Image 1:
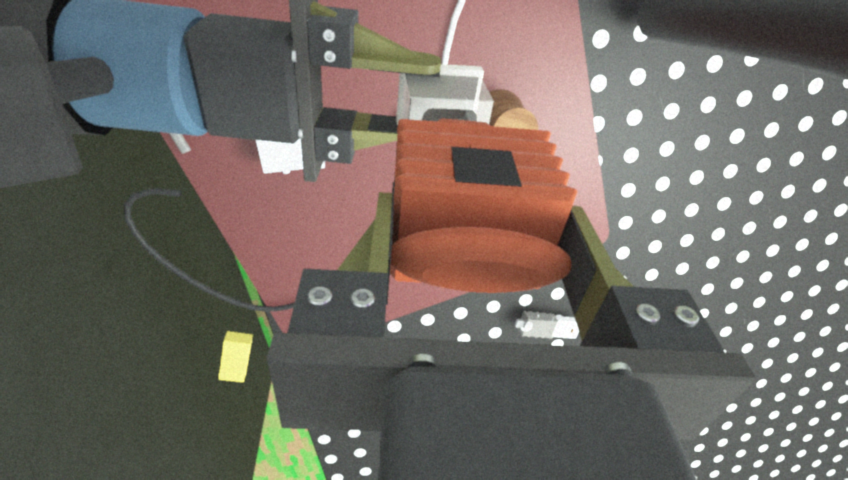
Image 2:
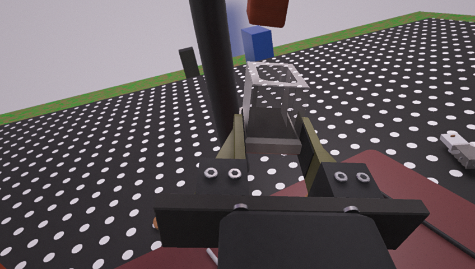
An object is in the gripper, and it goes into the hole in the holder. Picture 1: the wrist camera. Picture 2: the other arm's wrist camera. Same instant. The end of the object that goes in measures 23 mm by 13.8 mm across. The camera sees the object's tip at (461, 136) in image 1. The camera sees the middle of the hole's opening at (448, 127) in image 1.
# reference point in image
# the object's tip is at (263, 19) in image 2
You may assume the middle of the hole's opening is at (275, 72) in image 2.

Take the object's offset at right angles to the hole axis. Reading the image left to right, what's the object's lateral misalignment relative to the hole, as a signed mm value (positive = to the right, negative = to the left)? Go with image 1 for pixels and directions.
+3 mm
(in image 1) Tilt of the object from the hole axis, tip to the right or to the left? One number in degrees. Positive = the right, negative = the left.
5
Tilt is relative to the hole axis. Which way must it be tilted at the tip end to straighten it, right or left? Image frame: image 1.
left
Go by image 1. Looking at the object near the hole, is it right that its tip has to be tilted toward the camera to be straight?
Yes
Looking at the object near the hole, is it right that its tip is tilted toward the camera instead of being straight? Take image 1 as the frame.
No
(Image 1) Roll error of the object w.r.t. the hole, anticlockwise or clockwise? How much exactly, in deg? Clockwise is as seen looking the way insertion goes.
0°
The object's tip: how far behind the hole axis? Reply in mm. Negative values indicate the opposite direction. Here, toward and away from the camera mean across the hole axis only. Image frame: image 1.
-7
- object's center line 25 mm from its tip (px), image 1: (467, 175)
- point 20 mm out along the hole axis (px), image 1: (456, 153)
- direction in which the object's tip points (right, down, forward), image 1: [-0.02, -0.66, 0.75]
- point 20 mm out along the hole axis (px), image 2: (281, 26)
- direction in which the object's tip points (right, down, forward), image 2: [-0.08, 0.80, 0.60]
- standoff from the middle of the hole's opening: 22 mm
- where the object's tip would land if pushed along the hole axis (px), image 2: (257, 71)
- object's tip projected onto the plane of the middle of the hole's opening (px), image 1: (451, 109)
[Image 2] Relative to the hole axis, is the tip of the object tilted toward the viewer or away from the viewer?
away
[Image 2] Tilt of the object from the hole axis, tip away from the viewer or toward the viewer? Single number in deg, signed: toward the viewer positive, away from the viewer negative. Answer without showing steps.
-6
